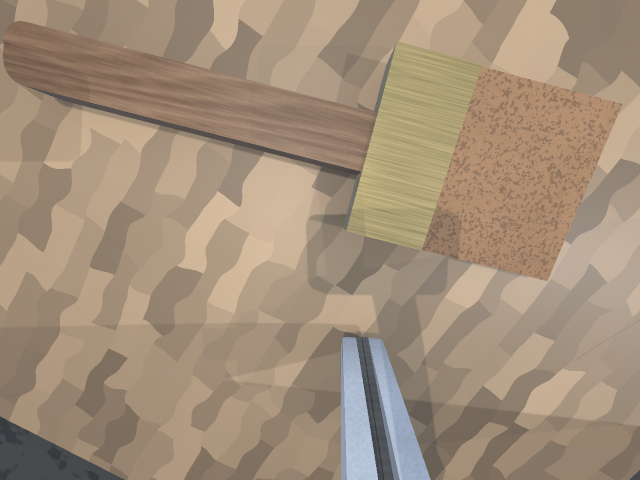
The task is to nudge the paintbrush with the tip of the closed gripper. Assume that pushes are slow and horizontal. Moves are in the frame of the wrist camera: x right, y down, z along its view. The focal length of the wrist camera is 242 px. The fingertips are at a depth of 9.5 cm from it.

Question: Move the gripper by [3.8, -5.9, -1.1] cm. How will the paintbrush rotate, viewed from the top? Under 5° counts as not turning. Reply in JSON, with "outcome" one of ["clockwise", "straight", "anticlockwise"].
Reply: {"outcome": "anticlockwise"}

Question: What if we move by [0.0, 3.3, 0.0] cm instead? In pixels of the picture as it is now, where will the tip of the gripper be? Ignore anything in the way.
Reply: [360, 428]

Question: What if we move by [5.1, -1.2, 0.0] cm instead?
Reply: [490, 313]
